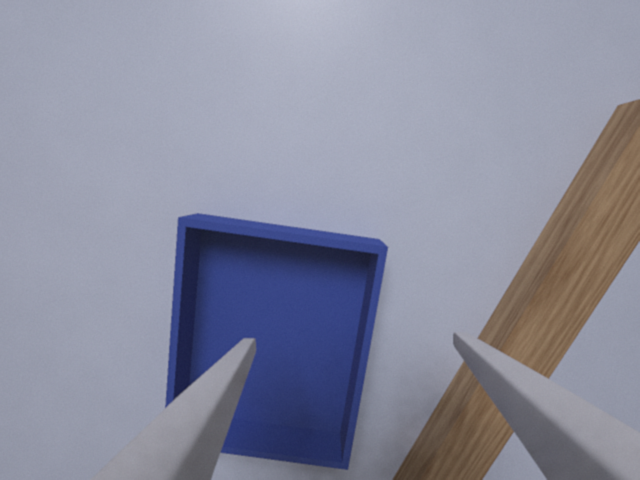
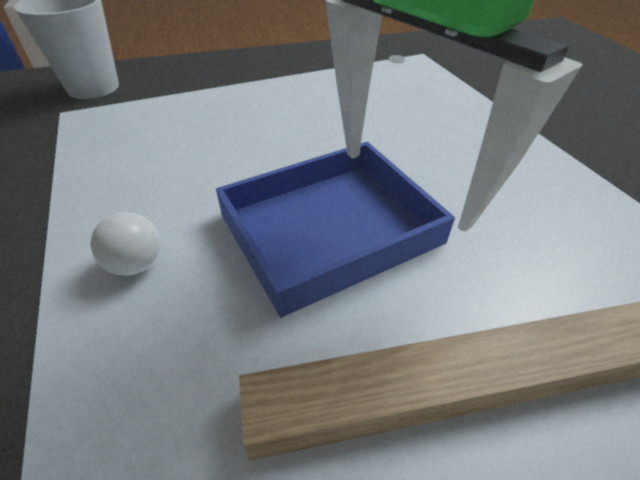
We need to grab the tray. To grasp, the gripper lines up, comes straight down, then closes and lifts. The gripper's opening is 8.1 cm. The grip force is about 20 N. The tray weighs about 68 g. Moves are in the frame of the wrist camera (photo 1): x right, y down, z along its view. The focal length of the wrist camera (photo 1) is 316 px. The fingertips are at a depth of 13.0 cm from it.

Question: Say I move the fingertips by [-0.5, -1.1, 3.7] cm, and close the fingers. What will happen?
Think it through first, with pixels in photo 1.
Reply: Open fingertips: [260, 300] and [413, 295]
Their height above the table: 1.3 cm
Way in: clear.
The fingers overlap it by 1.1 cm from their tips.
Width at the pads: 0.4 cm
Once gripped, the pads press on it head-on.
Weight: about 68 g
Center of mass: [273, 336], 5.9 cm horizontally from the middle of where it's gripped
The pads can hold that.
Answer: It's held firmly, and lifts cleanly.

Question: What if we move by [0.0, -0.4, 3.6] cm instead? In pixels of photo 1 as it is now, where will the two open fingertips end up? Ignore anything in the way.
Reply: [269, 313] and [423, 308]

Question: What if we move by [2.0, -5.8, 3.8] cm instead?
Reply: [307, 212] and [460, 207]
